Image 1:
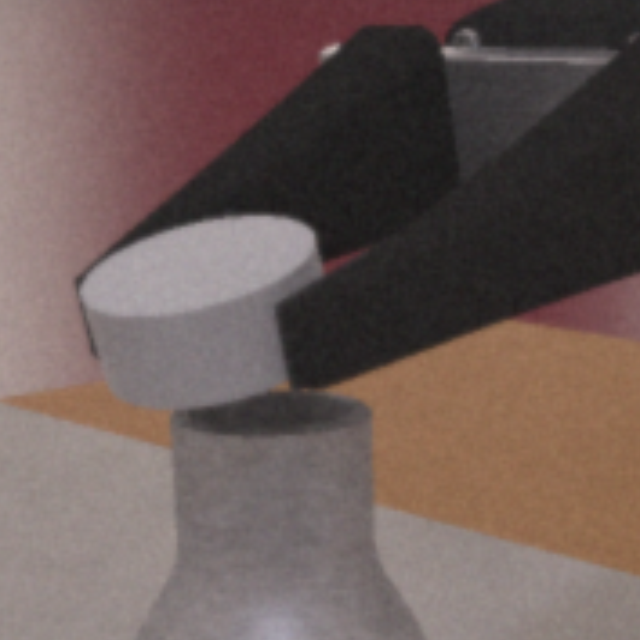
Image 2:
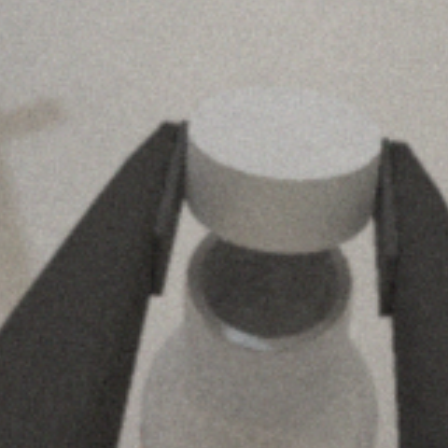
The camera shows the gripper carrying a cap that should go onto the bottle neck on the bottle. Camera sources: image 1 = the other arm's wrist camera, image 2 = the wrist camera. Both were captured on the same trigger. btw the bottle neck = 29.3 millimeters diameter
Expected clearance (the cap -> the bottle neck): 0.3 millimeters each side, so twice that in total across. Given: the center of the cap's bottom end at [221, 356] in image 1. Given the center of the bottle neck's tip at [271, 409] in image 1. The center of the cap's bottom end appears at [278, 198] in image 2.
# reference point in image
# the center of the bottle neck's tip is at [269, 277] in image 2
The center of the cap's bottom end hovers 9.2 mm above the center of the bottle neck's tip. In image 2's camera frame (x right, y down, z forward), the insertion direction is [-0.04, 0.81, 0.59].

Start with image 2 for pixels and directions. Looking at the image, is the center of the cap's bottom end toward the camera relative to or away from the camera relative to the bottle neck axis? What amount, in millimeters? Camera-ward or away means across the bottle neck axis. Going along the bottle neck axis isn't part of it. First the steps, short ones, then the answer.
Image 2: lower end at [278, 198], bottle neck at [269, 277]
Image 1: lower end at [221, 356], bottle neck at [271, 409]
Let g be the gap along the axis, d the offset away from image 2's camera, and s the offset to the right in image 2
s ≈ 0.5 mm
In image 2 it looks 13.2 mm out along the axis: 0.61 g + 0.79 d = 13.2
In image 1 it looks 7.6 mm out along the axis: 0.98 g - 0.16 d + 0.14 s = 7.6
Solving: g = 9.2 mm, d = 9.6 mm
=> away, 9.6 mm
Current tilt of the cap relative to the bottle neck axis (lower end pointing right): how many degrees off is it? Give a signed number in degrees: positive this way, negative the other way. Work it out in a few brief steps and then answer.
Lower end at [278, 198]
10 mm back along its center line: [283, 147]
If it were straight, that would be at [281, 158]
The difference has a component of 0.6 px right
At about 5.92 px/mm, that's 0.6 / 5.92 = 0.1 mm
Its top leans asin(0.1 / 10) = 1° that way, so its lower end points left
=> -1
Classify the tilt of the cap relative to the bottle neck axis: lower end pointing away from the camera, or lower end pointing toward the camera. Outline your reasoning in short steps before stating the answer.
If it were straight, the cap would be seen about 42° from end-on
It's seen about 58° from end-on
Its top leans 58 - 42 = 16° away from the camera, so its lower end points toward the camera
=> toward
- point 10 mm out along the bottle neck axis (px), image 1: [268, 340]
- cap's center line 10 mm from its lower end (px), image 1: [203, 289]
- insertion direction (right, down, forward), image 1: [0.01, 0.92, 0.39]
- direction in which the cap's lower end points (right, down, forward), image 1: [0.19, 0.79, 0.58]
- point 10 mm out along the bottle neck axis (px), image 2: [272, 239]
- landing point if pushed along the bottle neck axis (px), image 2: [275, 233]
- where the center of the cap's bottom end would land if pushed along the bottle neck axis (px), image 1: [224, 421]
